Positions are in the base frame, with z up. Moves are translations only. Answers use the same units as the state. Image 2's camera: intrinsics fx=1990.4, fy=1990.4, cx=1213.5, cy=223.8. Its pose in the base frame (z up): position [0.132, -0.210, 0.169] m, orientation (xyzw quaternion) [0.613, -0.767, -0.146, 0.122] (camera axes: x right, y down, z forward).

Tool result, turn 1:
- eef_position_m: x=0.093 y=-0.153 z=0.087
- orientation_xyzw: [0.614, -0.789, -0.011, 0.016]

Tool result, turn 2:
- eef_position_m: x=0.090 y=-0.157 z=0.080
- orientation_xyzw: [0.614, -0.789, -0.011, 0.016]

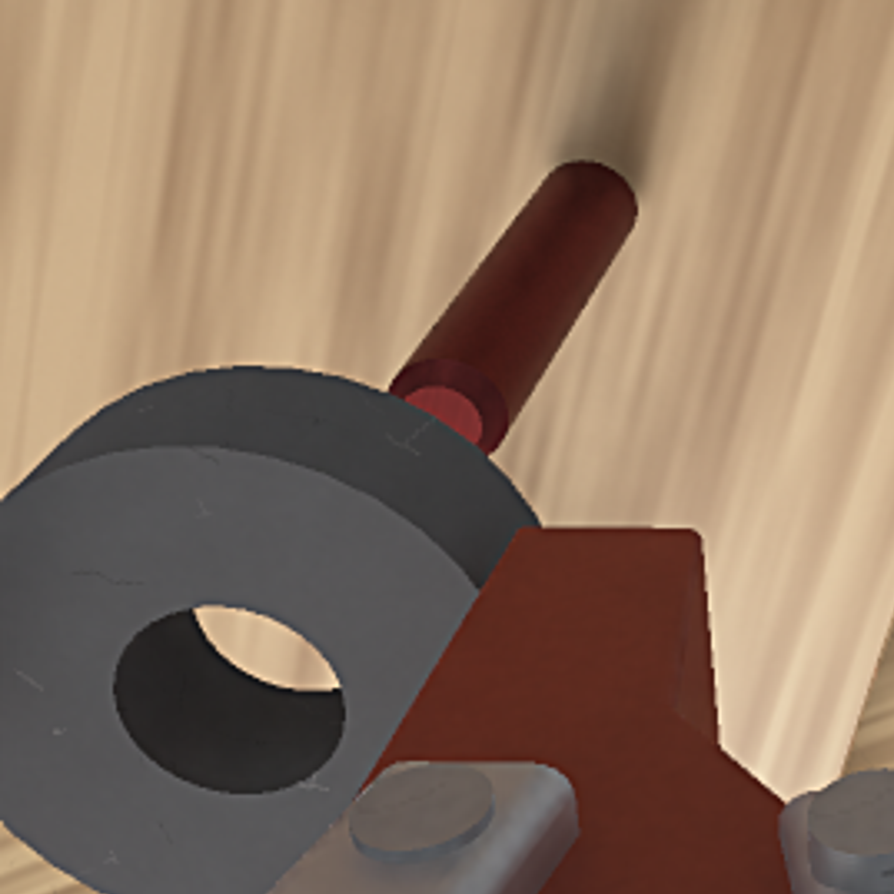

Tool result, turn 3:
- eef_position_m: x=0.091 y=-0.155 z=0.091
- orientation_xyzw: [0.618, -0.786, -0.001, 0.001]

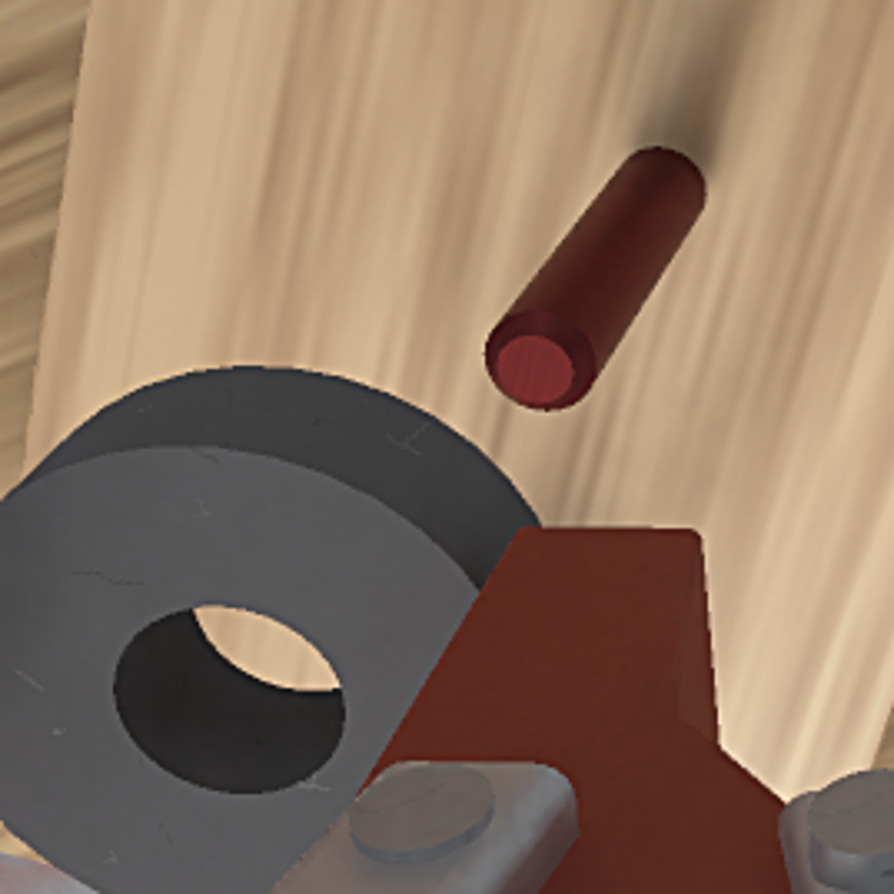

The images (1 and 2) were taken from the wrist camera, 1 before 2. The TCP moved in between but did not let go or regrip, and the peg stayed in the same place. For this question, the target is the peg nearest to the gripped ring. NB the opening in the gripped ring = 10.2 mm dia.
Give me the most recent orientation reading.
[0.618, -0.786, -0.001, 0.001]
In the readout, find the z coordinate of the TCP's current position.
0.091 m
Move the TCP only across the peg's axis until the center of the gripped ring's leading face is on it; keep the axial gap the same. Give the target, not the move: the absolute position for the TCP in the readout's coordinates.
x=0.086 y=-0.154 z=0.091
